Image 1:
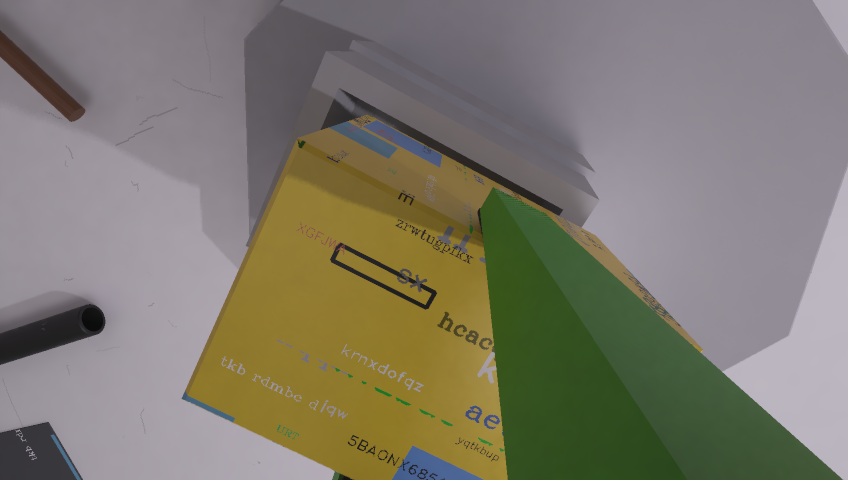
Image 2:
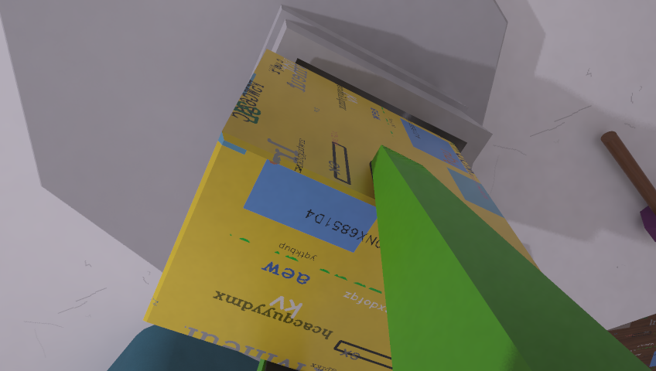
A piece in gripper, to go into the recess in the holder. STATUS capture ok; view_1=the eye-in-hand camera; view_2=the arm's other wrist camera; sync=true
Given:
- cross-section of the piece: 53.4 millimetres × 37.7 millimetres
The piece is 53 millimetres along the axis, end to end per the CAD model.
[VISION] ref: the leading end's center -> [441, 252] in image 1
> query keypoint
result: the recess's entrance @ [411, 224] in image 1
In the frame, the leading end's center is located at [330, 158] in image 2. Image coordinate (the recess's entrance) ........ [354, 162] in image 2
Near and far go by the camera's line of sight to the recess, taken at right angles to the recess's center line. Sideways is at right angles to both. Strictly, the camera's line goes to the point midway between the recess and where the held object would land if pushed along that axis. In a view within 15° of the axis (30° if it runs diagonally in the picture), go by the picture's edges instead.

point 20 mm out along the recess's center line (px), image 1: [393, 255]
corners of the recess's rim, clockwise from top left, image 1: [338, 87], [563, 209], [475, 345], [273, 237]
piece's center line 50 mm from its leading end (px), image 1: [431, 366]
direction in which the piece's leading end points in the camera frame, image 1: [0.05, -0.27, 0.96]
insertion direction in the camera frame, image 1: [0.15, -0.32, 0.94]
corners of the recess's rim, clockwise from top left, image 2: [297, 58], [467, 142], [399, 245], [239, 183]
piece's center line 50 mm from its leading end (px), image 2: [337, 288]
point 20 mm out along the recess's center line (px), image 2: [367, 194]
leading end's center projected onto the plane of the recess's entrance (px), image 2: [328, 150]
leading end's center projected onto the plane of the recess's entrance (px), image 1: [444, 243]
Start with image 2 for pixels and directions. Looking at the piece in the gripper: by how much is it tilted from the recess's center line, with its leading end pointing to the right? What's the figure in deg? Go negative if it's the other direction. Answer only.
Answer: 5.9
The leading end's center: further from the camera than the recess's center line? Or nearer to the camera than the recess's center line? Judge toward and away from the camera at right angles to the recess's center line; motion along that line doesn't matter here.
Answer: nearer
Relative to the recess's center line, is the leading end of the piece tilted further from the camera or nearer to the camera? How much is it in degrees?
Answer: nearer, 1.2°
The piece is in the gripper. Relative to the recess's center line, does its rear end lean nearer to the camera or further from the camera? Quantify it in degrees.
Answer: further, 1.2°
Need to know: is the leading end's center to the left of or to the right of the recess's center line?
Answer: left
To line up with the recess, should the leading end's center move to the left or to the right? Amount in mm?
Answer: right, 6 mm
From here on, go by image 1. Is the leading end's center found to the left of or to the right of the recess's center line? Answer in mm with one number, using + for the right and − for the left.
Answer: 9
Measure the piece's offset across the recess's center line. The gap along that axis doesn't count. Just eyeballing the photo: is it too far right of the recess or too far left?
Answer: It's too far right.
